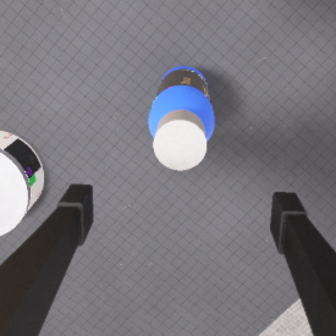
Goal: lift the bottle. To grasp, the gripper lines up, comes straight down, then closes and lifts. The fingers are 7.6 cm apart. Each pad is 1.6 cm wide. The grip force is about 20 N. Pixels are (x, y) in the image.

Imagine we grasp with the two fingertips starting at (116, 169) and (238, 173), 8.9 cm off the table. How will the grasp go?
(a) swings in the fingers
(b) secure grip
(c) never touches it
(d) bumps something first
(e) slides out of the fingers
c
